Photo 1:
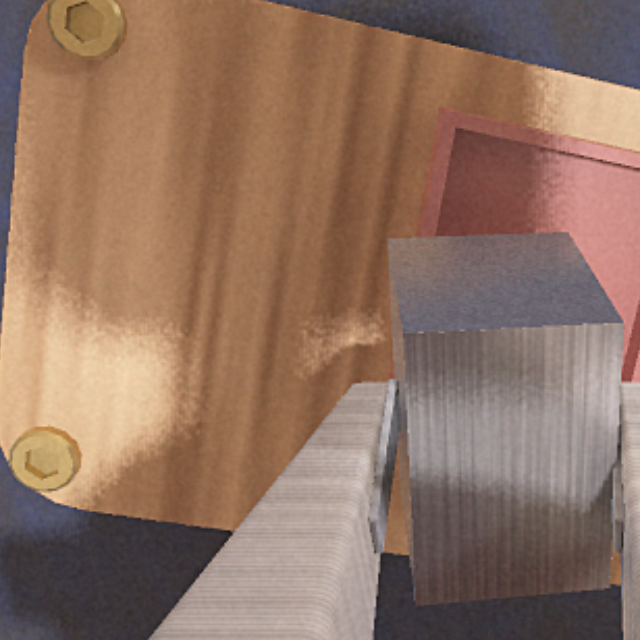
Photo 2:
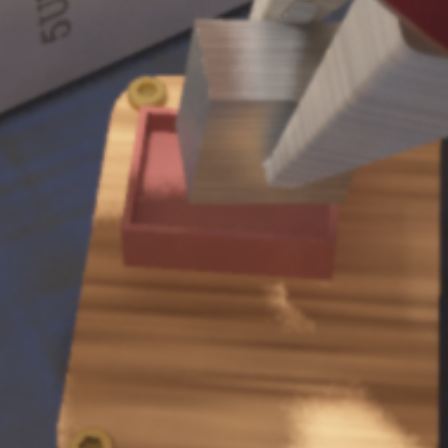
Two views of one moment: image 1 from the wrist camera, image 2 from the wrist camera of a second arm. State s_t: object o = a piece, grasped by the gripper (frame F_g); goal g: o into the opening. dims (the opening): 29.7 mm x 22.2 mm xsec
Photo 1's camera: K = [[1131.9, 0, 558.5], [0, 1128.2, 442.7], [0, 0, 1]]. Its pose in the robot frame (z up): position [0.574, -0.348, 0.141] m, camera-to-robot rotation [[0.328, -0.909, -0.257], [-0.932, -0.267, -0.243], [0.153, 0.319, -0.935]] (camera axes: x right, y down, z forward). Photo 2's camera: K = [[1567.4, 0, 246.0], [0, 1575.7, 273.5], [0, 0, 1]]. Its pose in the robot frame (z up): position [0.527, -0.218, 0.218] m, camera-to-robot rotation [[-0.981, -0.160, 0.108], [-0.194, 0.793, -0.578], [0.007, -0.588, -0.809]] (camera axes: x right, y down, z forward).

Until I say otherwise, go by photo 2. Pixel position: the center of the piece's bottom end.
(259,163)
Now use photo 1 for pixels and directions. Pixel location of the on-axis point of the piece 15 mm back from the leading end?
(503,435)
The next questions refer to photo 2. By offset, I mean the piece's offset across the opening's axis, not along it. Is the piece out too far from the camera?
No
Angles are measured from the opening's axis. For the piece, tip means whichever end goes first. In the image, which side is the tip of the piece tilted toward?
Left
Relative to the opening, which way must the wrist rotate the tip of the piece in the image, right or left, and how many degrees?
Right, 9 degrees
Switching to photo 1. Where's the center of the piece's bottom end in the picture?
(480,358)
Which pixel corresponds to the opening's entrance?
(538,305)
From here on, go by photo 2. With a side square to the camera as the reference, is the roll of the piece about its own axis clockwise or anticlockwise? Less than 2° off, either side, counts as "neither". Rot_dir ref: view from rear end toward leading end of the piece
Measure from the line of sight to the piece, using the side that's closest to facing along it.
anticlockwise
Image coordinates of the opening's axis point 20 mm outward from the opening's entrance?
(234,82)
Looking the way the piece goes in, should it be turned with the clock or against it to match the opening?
With it
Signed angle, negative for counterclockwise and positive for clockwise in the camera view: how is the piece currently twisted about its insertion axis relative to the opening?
-13°
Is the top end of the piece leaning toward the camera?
No
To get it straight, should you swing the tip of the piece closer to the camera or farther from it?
farther
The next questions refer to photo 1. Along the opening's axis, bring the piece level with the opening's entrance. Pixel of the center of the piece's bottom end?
(471,334)
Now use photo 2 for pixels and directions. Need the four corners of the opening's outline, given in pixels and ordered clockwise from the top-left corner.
(147,112), (334,124), (327,236), (129,223)
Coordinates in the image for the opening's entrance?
(234,172)
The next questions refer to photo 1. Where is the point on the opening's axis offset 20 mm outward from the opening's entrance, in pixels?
(571,355)
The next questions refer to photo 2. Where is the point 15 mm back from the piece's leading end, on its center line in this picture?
(277,90)
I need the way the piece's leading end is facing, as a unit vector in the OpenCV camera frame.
[-0.17, 0.63, 0.76]
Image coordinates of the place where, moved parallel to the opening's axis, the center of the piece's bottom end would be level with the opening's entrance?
(258,203)
